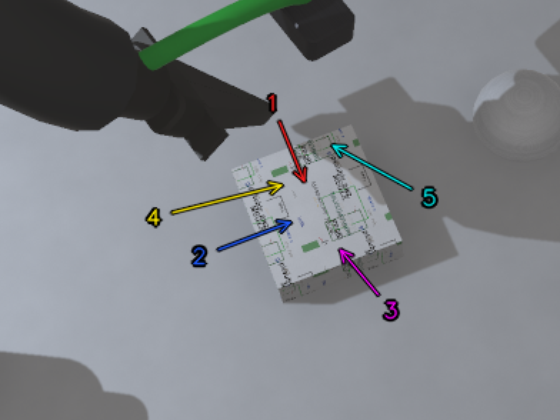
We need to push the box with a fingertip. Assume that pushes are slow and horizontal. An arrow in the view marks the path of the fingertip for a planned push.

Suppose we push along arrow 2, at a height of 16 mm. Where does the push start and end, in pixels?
From (218, 249) to (289, 222)

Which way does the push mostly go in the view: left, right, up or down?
right

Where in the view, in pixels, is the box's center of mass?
(317, 213)

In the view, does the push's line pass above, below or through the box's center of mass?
Through it

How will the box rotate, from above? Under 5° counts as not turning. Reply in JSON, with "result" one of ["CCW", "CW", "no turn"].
{"result": "no turn"}
